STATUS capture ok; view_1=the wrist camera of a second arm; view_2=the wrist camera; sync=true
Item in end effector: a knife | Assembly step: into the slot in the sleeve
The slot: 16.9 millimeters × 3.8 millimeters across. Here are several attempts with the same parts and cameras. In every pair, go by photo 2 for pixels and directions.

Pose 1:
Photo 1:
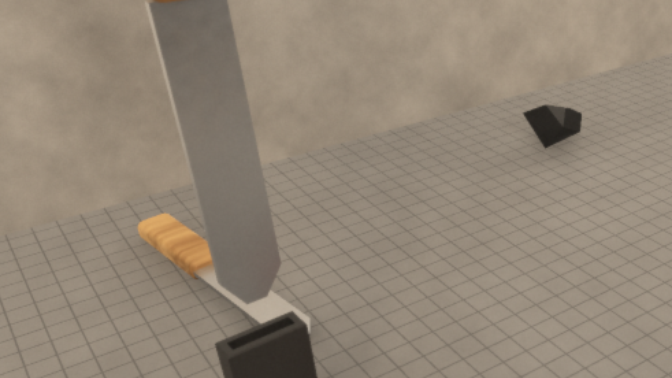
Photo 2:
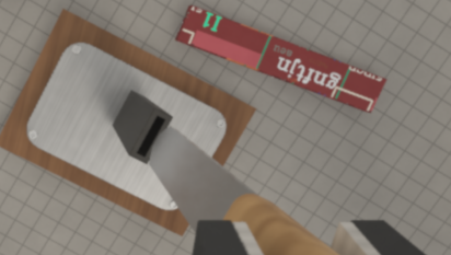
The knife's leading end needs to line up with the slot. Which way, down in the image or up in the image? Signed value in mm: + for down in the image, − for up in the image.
0.6
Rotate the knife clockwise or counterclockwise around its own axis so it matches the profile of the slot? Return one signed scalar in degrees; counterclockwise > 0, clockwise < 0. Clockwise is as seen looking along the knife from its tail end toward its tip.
0.0
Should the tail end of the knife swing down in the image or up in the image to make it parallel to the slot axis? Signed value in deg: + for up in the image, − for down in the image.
0.0

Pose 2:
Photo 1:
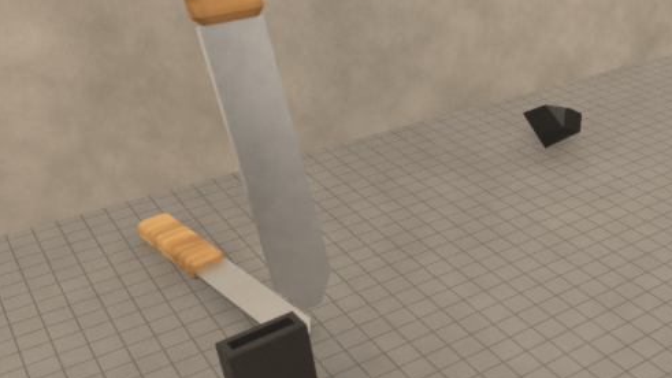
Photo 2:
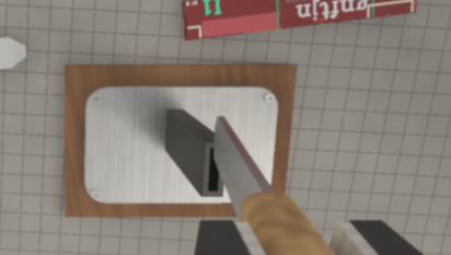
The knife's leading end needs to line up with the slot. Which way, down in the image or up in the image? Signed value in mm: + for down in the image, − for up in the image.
14.6
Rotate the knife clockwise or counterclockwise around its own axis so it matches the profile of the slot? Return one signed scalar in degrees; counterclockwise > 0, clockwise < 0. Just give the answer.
0.0
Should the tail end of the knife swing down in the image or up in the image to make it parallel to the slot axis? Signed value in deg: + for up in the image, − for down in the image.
0.1
